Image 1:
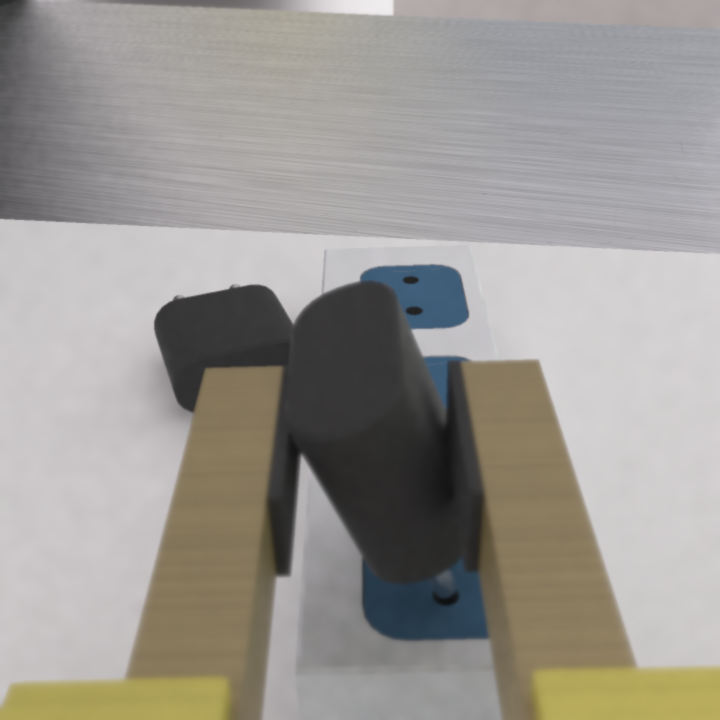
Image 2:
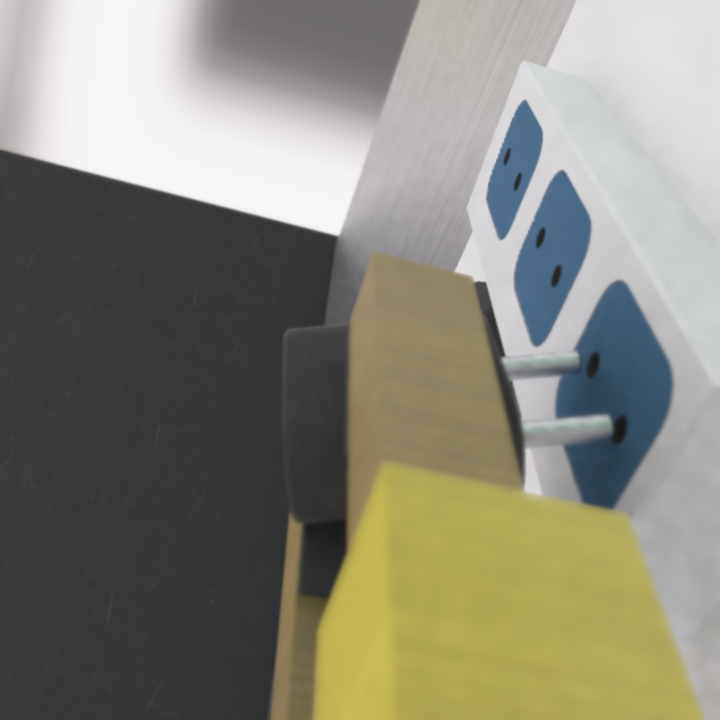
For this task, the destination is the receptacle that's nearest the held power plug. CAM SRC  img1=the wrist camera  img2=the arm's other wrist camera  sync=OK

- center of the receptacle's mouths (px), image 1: (441,558)
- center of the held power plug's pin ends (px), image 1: (441,550)
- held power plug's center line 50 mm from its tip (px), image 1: (348,363)
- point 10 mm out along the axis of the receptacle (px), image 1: (442,521)
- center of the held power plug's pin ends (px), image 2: (594,392)
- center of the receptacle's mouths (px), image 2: (605,395)
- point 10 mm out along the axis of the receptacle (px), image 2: (552,383)
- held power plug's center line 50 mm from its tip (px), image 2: (306,419)
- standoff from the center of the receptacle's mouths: 2.1 mm
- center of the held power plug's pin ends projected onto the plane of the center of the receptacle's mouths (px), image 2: (605,395)
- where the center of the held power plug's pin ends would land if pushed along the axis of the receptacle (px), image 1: (441,557)
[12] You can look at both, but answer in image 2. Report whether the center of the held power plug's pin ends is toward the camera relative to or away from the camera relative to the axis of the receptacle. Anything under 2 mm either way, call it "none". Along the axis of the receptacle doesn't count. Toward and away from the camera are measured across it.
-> none
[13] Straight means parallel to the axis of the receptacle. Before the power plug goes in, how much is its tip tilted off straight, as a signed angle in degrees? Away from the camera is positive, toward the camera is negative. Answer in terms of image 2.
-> -7°
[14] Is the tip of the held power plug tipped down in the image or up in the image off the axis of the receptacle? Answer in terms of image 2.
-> up
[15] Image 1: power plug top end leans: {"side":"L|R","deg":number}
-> {"side":"L","deg":19}
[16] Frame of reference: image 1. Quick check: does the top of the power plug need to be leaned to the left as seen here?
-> No.
